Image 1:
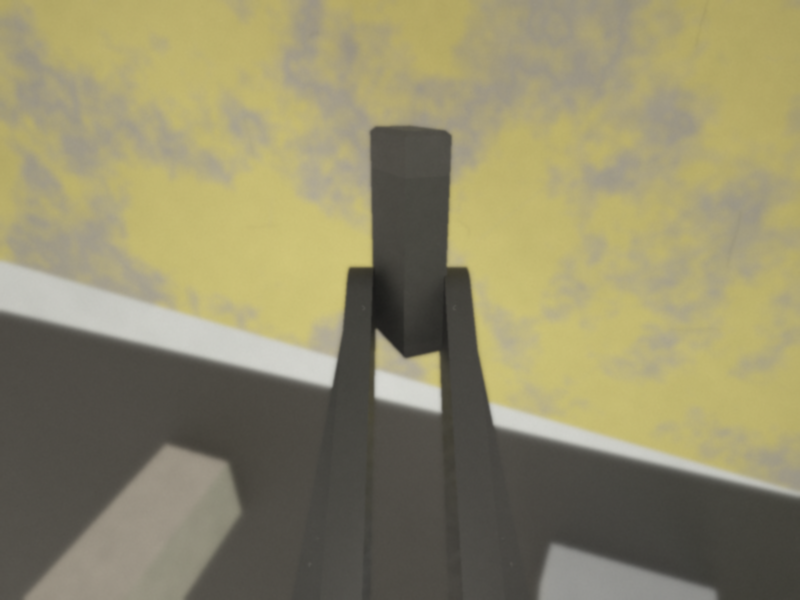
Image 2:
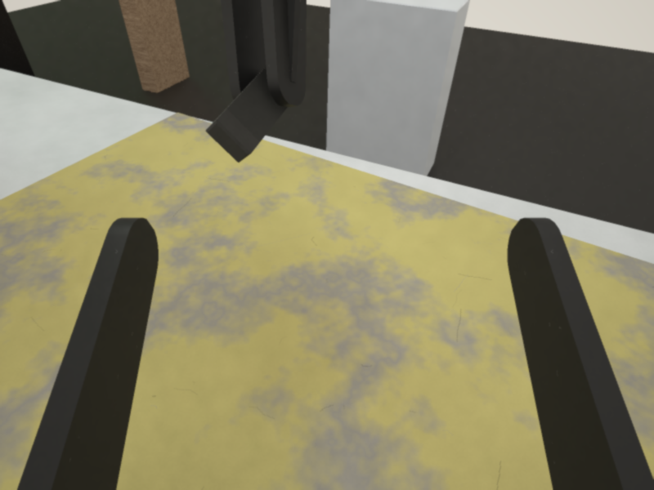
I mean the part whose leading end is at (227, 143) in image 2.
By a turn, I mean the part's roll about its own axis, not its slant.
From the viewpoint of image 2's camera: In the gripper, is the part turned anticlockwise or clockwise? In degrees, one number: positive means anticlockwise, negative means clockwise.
24

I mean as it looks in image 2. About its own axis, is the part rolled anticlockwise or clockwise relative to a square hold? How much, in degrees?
24° anticlockwise

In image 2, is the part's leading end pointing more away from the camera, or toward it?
Toward

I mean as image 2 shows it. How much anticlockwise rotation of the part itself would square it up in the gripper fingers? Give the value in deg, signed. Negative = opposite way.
-24

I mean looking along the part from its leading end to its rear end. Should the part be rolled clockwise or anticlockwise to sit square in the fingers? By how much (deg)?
24° clockwise
